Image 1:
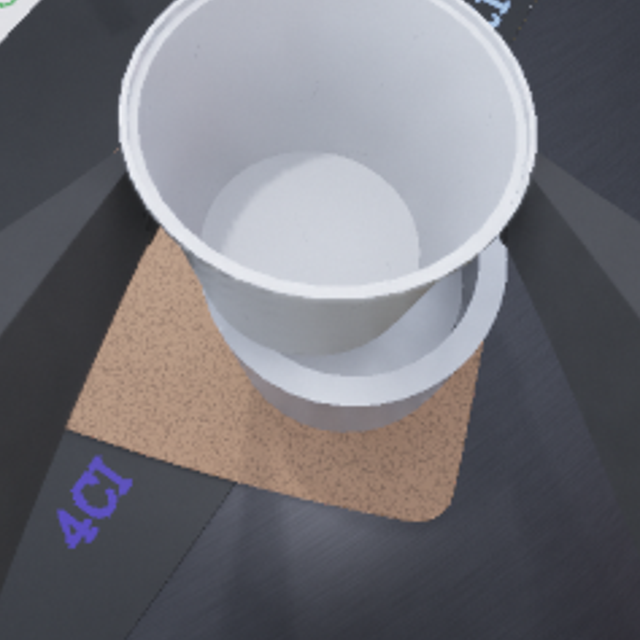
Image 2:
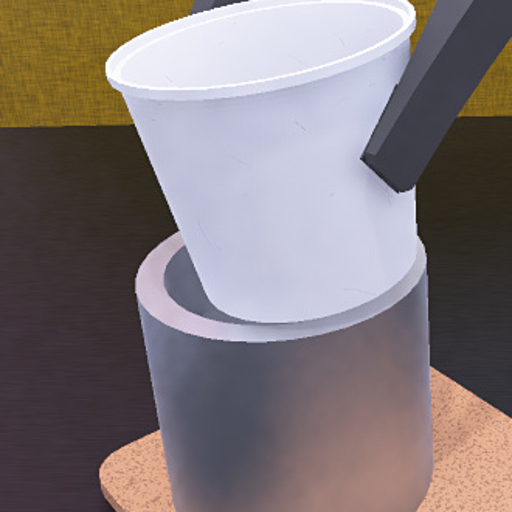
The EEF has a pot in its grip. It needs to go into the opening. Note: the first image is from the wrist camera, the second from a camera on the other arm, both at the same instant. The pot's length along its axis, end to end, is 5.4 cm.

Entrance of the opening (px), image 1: (354, 252)
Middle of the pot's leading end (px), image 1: (310, 246)
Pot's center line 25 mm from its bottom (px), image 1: (318, 191)
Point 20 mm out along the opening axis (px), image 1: (357, 217)
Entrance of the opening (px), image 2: (283, 262)
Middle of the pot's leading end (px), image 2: (311, 262)
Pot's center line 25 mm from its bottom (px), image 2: (290, 163)
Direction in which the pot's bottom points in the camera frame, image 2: [0.14, 0.90, 0.42]
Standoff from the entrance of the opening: 0.003 m
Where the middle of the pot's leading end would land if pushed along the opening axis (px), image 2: (312, 273)
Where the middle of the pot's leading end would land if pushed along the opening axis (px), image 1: (310, 251)
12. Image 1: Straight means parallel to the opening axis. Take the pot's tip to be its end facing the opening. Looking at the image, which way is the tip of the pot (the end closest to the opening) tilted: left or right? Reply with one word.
left
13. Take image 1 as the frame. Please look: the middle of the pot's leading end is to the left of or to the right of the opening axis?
Left
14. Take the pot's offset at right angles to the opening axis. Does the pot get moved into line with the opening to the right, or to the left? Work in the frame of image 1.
right
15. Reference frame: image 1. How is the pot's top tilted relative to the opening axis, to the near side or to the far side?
Far side
